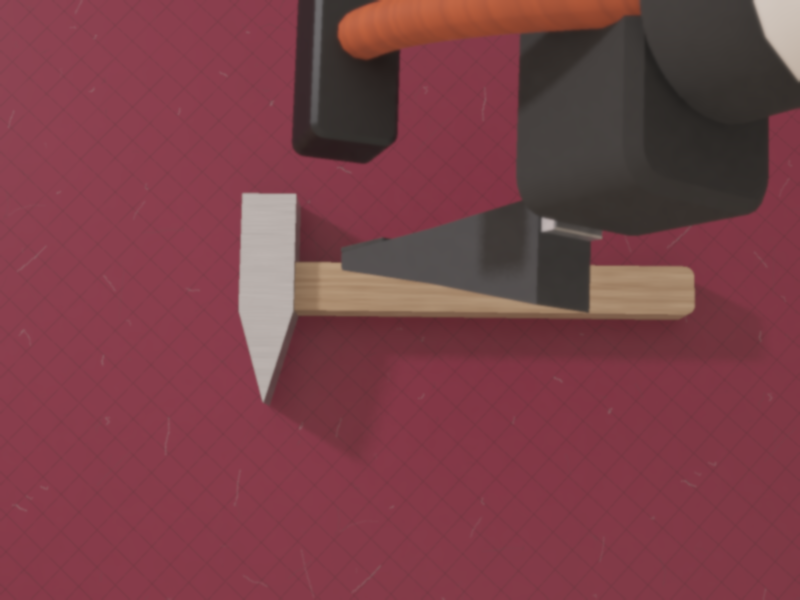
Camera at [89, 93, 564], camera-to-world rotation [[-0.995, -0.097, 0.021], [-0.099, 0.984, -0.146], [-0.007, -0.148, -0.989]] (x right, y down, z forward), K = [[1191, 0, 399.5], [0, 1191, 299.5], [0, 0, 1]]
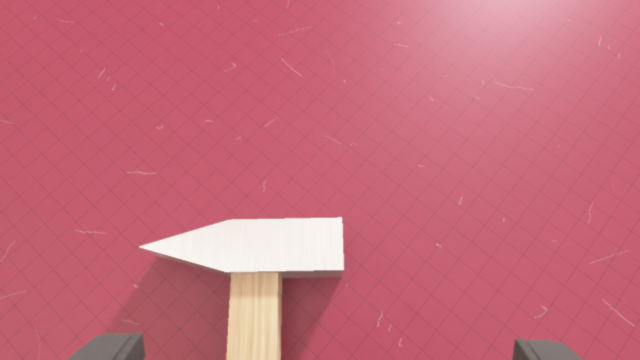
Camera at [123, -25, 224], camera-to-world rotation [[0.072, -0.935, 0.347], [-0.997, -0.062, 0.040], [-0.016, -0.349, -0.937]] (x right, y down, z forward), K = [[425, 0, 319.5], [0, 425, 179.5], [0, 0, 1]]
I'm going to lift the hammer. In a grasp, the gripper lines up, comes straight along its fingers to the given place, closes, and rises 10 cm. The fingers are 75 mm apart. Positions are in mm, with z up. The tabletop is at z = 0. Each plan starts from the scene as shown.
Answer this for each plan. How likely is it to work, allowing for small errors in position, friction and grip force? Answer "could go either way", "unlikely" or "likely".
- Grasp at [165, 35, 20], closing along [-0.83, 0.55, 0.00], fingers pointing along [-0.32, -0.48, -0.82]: could go either way
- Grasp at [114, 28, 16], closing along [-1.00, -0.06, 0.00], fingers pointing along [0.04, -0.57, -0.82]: unlikely
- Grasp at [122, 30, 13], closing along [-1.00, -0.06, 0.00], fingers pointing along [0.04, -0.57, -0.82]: unlikely
